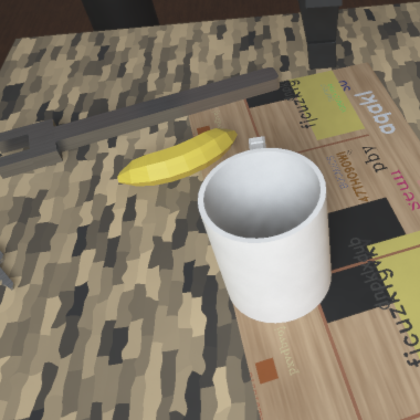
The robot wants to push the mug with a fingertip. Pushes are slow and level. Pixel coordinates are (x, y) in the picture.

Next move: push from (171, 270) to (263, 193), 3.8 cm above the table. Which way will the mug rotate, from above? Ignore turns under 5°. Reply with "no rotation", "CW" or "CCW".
CW
